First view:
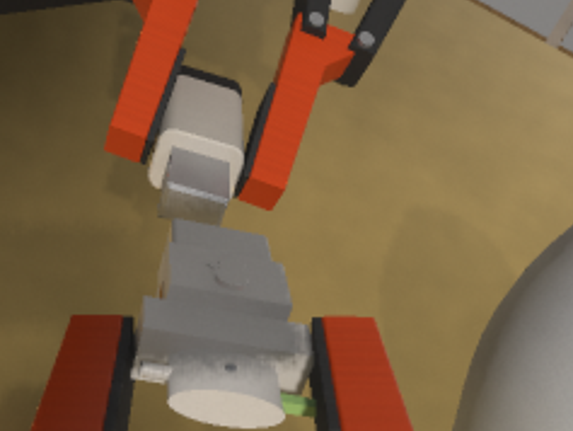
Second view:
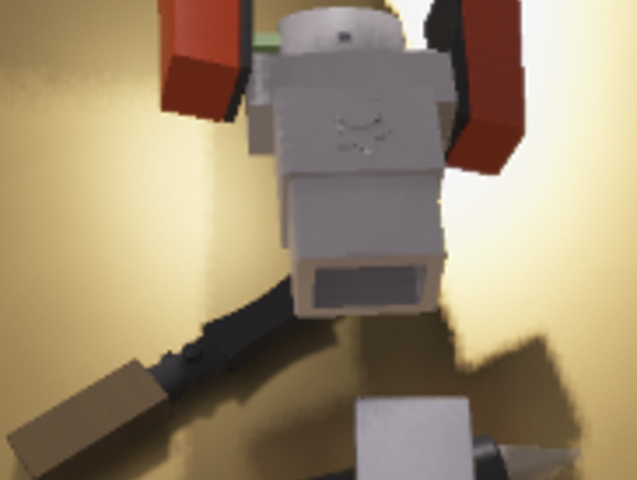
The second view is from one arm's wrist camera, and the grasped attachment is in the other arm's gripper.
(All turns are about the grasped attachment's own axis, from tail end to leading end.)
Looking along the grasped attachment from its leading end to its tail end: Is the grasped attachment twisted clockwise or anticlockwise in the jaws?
Anticlockwise
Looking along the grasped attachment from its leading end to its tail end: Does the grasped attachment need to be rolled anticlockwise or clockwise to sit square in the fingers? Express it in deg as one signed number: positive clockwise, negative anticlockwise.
+14
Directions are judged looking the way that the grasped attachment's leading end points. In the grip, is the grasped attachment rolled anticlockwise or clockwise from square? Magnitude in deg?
Clockwise, 14 degrees
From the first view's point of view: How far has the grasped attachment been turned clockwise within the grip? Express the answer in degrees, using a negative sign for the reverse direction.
+14
